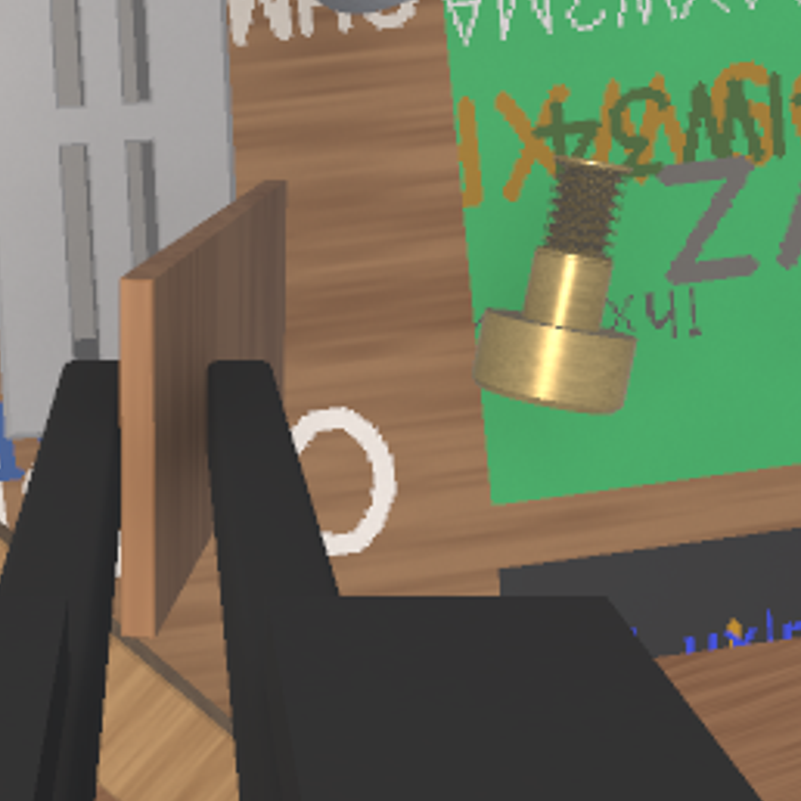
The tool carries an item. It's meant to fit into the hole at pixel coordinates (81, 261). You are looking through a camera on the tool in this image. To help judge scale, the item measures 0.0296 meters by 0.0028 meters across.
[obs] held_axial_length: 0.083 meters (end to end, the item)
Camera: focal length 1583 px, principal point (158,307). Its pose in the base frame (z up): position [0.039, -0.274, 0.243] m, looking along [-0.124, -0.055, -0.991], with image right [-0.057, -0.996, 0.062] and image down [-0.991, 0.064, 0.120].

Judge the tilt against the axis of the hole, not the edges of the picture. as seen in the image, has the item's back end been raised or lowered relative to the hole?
it's been lowered.
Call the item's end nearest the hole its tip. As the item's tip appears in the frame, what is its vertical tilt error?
Tip tilted up
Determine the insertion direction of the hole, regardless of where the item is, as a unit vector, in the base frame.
[0.00, 0.00, -1.00]
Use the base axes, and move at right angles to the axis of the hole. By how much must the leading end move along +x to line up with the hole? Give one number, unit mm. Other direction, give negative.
5.4
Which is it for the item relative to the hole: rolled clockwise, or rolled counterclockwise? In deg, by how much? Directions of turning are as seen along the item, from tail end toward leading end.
3° clockwise
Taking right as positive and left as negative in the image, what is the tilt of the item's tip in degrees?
15°
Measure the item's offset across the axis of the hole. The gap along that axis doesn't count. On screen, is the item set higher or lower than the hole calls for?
lower
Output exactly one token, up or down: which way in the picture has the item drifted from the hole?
down
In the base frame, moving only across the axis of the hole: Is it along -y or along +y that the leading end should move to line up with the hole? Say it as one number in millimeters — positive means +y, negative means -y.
24.8
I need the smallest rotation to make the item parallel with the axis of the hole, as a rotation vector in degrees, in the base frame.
[15, 2, 0]
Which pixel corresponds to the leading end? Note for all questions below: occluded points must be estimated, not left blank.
(274,293)
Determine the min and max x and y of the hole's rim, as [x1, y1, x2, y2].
[61, 145, 101, 374]
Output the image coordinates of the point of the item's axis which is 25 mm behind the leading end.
(246,328)
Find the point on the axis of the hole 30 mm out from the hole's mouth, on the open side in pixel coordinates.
(85,285)
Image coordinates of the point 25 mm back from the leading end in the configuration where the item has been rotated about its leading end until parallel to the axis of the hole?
(304,317)
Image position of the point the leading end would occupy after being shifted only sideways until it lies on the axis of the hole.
(82,264)
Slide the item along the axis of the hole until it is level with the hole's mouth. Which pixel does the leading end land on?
(270,289)
